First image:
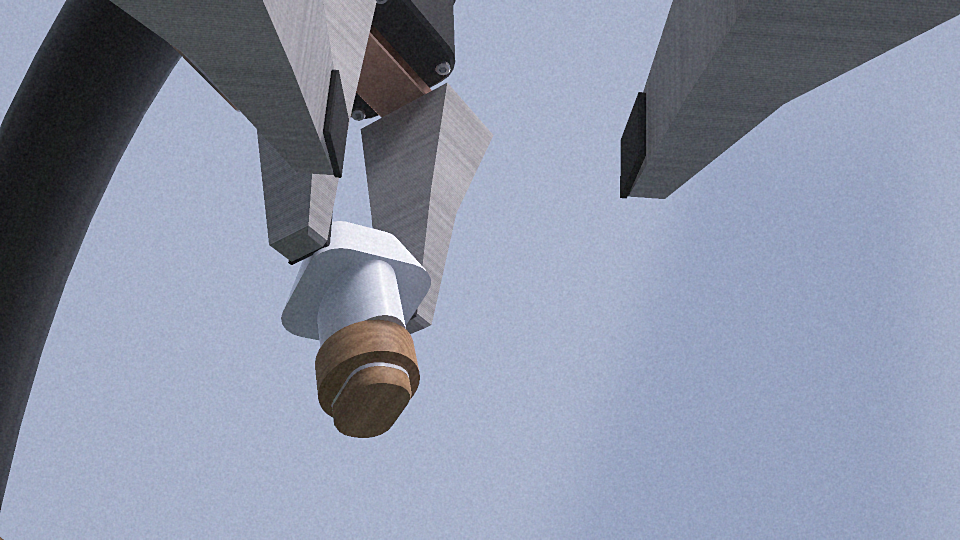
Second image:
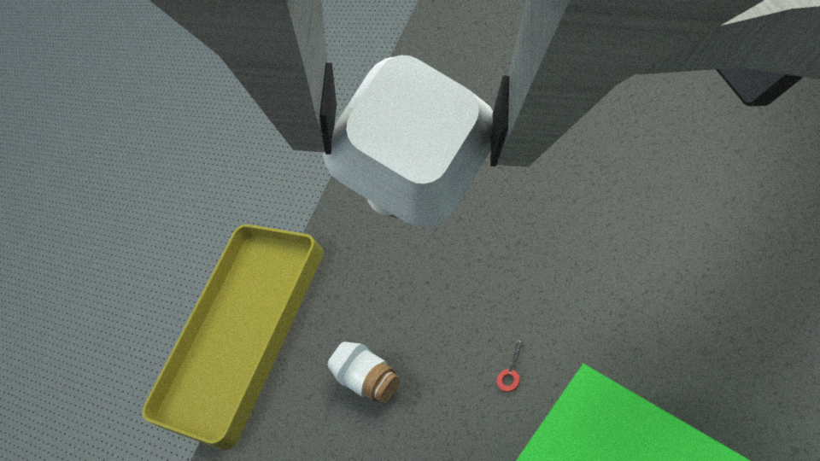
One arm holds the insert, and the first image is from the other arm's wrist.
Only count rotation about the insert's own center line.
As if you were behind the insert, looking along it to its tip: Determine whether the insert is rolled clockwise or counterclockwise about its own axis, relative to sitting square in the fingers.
Clockwise
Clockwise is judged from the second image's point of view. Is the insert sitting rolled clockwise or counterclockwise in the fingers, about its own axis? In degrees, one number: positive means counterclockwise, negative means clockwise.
-27.6
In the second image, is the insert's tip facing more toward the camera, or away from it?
Away
